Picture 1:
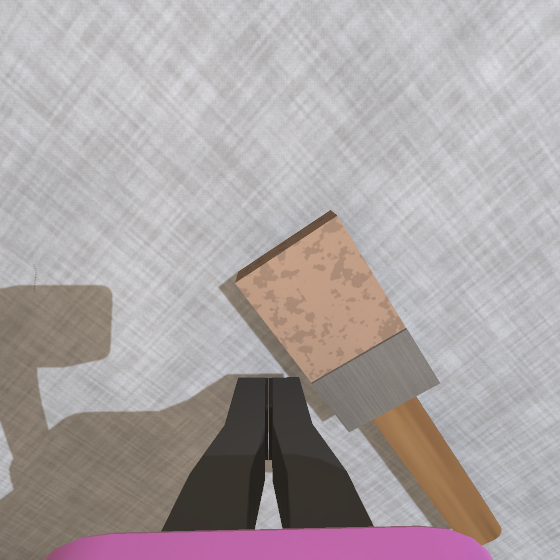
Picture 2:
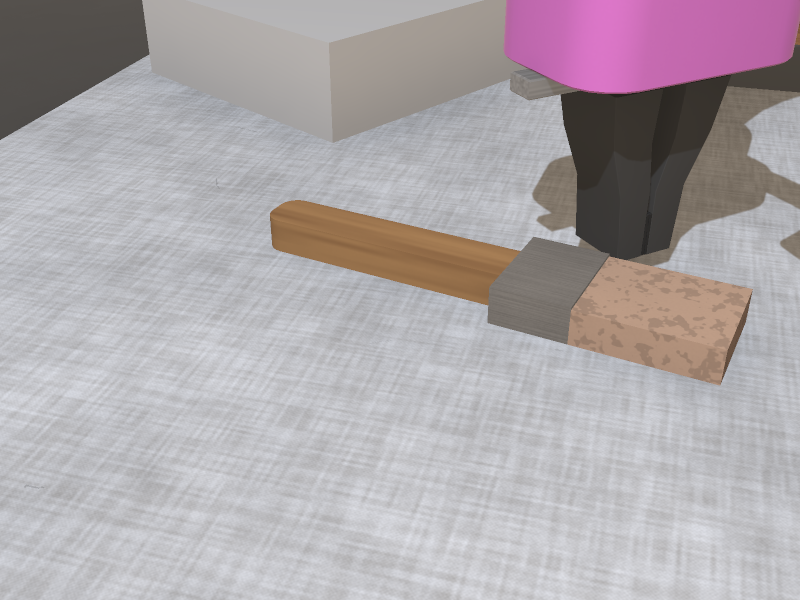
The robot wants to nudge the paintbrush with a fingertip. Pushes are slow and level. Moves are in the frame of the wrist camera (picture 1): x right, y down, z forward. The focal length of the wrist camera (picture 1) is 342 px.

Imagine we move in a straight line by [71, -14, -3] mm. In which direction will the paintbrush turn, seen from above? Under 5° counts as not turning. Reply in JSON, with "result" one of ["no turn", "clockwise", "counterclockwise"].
{"result": "clockwise"}

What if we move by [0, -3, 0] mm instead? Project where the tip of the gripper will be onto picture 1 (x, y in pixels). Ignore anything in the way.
[268, 394]

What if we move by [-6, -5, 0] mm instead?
[252, 390]
